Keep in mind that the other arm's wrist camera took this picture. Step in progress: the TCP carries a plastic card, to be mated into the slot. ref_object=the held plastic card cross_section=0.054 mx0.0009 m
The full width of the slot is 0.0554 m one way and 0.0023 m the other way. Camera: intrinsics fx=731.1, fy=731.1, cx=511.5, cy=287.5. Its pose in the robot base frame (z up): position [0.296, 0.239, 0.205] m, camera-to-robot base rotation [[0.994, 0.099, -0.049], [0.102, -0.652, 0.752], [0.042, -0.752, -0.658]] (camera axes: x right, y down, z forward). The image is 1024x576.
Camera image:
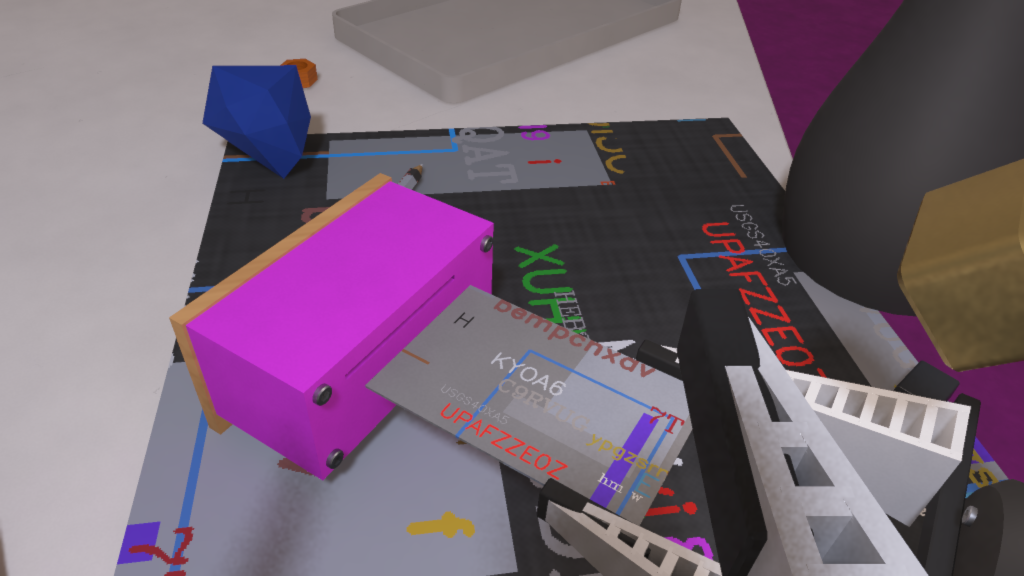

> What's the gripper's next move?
It's lined up and straight, so slide it straight in.
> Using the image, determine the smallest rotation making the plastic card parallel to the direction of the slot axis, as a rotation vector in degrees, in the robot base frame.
[0, 0, 0]
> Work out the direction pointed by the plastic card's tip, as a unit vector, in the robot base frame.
[-0.90, 0.44, 0.00]
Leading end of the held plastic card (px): (421, 332)
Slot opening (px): (404, 323)
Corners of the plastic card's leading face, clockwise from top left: (367, 382), (467, 287), (467, 289), (368, 384)
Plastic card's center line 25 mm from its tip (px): (487, 365)
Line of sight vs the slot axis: 62°
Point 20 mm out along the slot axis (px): (456, 348)
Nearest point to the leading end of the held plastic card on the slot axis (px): (420, 331)
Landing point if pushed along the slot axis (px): (404, 324)
